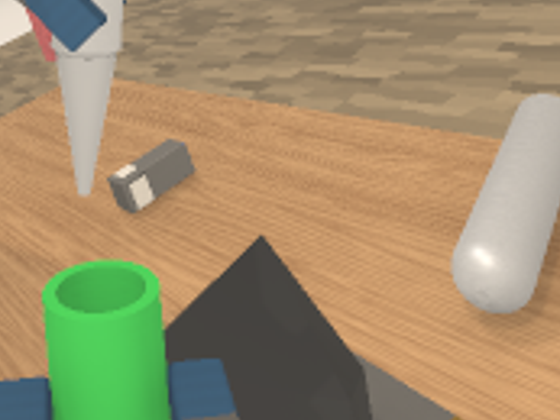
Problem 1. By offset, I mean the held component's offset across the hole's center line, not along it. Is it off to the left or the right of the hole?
left
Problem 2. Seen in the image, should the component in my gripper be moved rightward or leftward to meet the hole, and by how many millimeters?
Rightward, 1.3 mm
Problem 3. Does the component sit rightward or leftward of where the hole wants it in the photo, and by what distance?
Leftward, 1.3 mm
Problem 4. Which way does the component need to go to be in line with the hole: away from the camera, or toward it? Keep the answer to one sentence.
It needs to go toward the camera.
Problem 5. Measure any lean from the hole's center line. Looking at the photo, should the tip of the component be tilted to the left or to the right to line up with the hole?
To the right.
